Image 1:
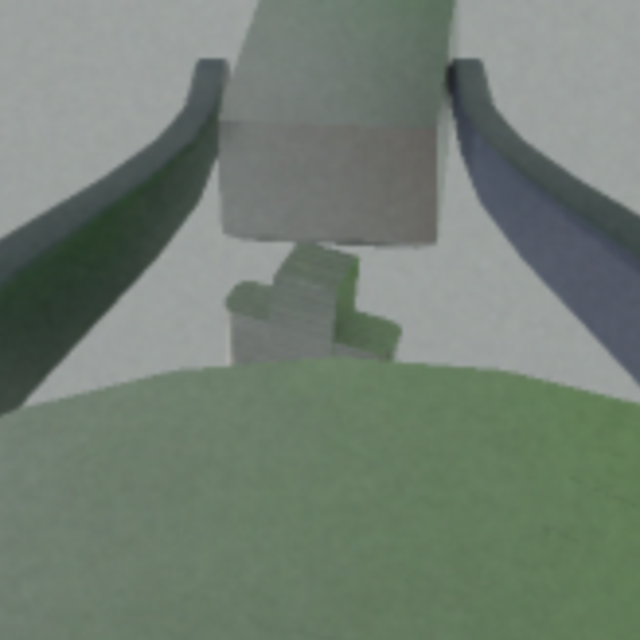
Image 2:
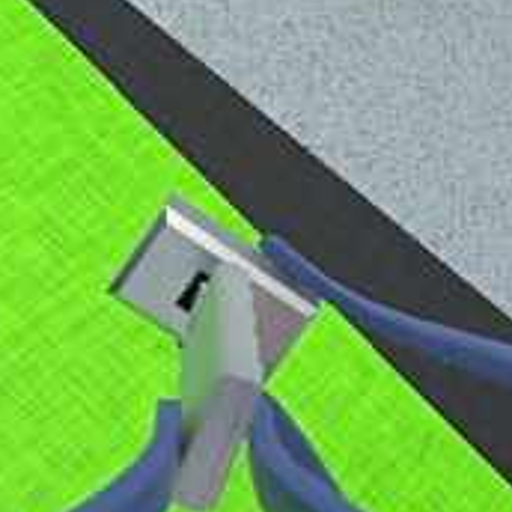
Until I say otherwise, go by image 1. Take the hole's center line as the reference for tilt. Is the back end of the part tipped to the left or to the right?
left
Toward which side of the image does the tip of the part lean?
Right
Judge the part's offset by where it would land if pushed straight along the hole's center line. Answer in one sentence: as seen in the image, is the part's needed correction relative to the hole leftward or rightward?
Its needed correction is rightward.
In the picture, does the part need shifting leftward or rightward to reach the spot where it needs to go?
It needs shifting rightward.
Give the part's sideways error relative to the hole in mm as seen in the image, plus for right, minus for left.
-4.3 mm
